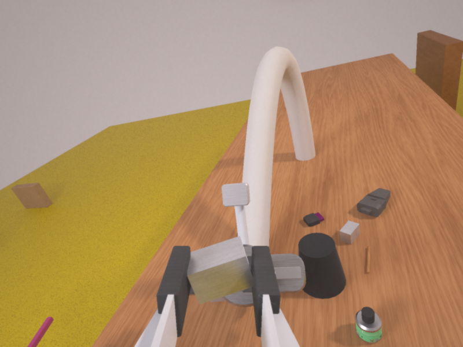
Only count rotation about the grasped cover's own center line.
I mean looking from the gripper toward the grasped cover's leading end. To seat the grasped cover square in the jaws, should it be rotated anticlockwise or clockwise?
Clockwise
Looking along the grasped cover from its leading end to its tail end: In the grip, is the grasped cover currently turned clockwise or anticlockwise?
Clockwise
